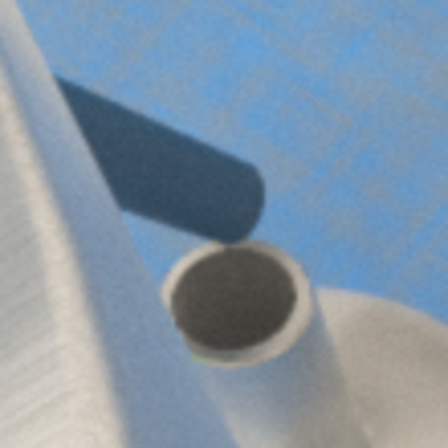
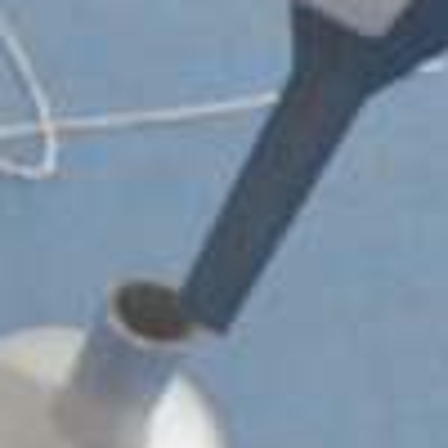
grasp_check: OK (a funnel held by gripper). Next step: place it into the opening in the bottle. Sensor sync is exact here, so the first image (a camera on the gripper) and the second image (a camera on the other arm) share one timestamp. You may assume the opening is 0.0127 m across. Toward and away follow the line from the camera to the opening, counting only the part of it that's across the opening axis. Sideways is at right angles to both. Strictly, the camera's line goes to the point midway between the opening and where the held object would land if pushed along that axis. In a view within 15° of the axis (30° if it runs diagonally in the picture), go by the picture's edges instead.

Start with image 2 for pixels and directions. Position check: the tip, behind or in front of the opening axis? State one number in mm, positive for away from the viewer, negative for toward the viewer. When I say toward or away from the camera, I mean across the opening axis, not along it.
-4.6
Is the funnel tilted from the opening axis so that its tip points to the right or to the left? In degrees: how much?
0°
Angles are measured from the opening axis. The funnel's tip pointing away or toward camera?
toward
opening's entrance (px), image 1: (232, 297)
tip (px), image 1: (233, 202)
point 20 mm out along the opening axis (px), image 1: (179, 164)
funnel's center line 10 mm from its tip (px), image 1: (159, 173)
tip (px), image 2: (196, 323)
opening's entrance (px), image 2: (153, 310)
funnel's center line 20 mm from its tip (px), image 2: (266, 197)
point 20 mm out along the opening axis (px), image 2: (205, 212)
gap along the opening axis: 5.2 mm
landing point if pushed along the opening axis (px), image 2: (183, 347)
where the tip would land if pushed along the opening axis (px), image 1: (245, 235)
